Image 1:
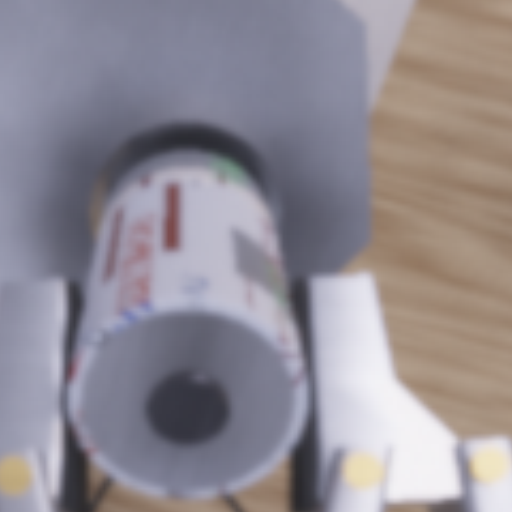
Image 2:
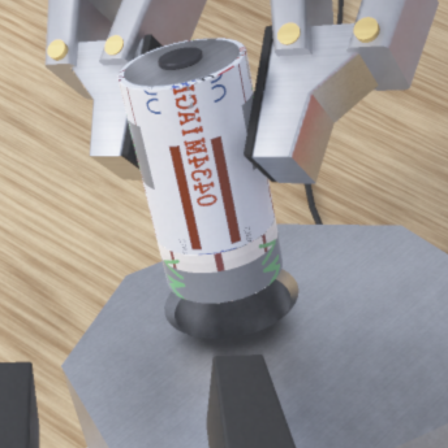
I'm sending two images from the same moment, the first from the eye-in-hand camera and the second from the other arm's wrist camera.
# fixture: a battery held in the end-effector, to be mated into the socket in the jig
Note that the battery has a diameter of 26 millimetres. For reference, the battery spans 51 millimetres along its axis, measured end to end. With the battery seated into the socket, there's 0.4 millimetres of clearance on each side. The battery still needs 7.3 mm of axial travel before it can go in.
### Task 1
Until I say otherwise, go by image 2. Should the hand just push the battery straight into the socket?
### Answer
Yes. It's lined up and straight, so push it straight in.
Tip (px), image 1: (186, 231)
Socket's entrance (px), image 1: (185, 213)
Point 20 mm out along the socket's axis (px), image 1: (186, 264)
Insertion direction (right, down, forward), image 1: [0.01, -0.40, 0.92]
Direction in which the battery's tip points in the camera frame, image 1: [0.01, -0.40, 0.92]
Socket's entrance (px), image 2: (230, 298)
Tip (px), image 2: (224, 271)
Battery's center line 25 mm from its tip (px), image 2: (204, 172)
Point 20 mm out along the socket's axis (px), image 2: (214, 222)
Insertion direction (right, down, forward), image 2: [0.24, 0.84, 0.49]
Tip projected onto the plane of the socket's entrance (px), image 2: (230, 297)
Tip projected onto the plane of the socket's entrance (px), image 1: (186, 214)
